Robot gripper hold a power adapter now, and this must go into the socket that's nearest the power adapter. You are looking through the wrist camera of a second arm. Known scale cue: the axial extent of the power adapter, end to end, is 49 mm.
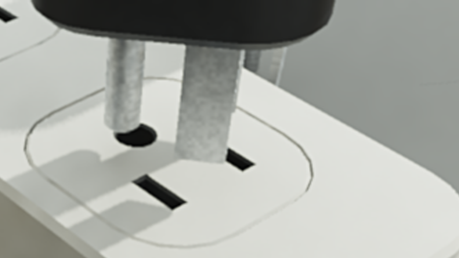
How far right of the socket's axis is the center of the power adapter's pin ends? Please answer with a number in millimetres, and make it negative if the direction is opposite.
-0.5

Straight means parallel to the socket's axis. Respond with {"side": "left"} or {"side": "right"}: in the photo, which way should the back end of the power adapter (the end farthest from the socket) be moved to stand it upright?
{"side": "right"}

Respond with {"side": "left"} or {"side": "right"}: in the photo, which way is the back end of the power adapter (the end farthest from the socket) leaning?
{"side": "left"}

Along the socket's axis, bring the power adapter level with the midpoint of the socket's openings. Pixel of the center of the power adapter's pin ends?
(163, 150)

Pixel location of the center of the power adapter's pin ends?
(166, 129)

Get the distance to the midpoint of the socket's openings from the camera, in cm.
14.0 cm

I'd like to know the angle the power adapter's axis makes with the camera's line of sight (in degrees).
60°

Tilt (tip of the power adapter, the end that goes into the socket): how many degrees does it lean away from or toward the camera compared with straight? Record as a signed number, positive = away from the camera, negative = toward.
-3°

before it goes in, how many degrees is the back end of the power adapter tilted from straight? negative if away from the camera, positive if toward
-3°

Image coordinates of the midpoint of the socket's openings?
(166, 154)

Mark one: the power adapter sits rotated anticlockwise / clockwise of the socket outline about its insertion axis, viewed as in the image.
anticlockwise

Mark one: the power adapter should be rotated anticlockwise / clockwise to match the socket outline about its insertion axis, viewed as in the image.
clockwise

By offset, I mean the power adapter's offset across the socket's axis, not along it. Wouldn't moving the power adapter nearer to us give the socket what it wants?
Yes

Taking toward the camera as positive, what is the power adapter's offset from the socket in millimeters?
-1.0 mm
